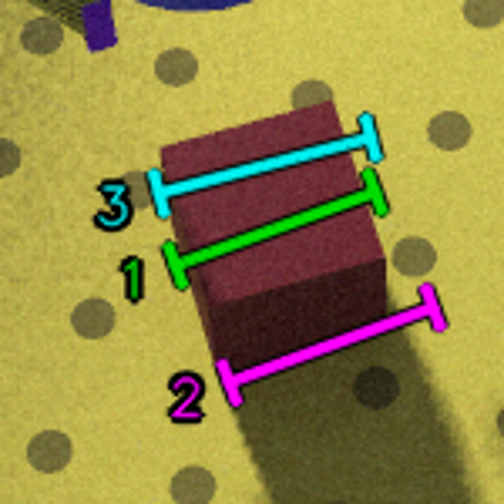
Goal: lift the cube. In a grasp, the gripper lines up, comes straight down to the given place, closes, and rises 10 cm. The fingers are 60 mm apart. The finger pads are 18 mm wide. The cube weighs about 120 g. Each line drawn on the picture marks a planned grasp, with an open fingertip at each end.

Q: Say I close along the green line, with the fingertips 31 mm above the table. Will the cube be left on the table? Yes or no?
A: No
